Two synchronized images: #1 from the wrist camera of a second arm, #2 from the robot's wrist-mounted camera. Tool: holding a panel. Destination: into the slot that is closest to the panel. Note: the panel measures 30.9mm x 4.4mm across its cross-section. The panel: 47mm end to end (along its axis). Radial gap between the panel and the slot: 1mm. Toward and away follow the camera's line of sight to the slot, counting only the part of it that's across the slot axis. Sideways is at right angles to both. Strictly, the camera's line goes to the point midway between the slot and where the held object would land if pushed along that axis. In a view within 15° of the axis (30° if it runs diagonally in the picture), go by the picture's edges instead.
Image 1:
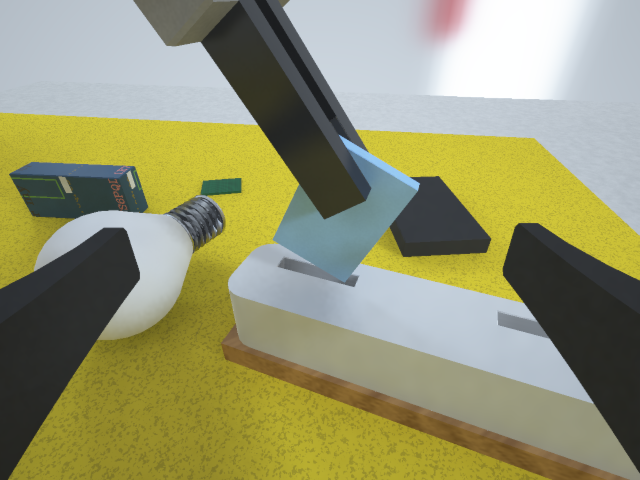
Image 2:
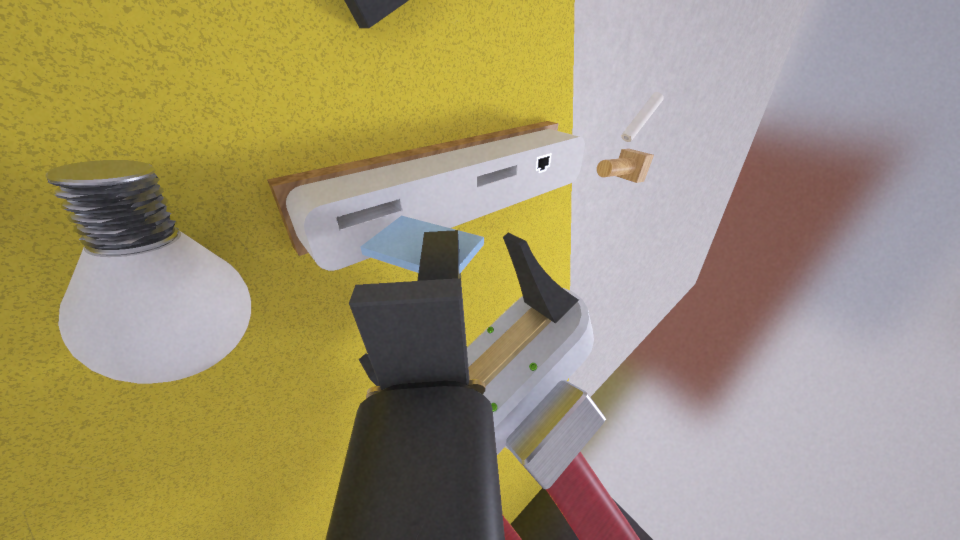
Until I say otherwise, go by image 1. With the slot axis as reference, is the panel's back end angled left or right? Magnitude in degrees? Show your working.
Tip at x=310, y=258
30 mm back along its center line: x=346, y=201
If it were straight, that would be at x=309, y=185
The difference has a component of 36.4 px right
At about 3.13 px/mm, that's 36.4 / 3.13 = 11.6 mm
Its back end leans asin(11.6 / 30) = 23° that way, so its tip points left
=> Right, 23 degrees

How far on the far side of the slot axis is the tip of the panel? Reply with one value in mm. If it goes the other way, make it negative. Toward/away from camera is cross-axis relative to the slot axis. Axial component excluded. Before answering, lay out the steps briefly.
Image 1: tip at x=310, y=258, slot at x=317, y=271
Image 2: tip at x=382, y=233, slot at x=371, y=213
Let g be the gap along the axis, d the offset away from image 1's camera, and s the offset to the right in image 1
s ≈ -2.7 mm
In image 1 it looks 4.9 mm out along the axis: 0.75 g + 0.66 d + 0.01 s = 4.9
In image 2 it looks 9.9 mm out along the axis: 0.52 g - 0.83 d + 0.19 s = 9.9
Solving: g = 11.4 mm, d = -5.4 mm
=> -5.4

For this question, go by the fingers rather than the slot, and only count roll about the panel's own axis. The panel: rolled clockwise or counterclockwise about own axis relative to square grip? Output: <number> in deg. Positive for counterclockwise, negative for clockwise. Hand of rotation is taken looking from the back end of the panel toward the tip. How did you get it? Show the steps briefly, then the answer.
Across its tip, its midline runs from x=274, y=236 to x=345, y=279
Square in the fingers, that would run from x=274, y=236 to x=345, y=279
So it's rolled about 0°
=> 0

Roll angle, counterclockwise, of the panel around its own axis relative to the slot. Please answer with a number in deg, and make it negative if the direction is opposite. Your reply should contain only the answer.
3

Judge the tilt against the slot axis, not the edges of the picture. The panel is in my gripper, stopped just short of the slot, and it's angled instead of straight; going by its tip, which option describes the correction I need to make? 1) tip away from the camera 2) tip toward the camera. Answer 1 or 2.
2
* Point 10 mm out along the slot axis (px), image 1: x=317, y=251
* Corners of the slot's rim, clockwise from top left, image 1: x=284, y=257, x=358, y=275, x=354, y=286, x=277, y=266
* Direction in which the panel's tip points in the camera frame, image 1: [-0.40, 0.64, 0.66]
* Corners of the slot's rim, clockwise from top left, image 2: x=336, y=217, x=400, y=199, x=401, y=210, x=339, y=230
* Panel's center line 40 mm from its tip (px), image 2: x=454, y=254
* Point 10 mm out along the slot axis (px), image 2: x=380, y=221
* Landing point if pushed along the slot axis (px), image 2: x=372, y=225
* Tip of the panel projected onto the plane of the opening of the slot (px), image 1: x=310, y=280

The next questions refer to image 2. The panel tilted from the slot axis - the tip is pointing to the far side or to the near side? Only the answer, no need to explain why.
Near side

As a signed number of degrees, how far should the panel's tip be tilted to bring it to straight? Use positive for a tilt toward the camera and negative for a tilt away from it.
-15°
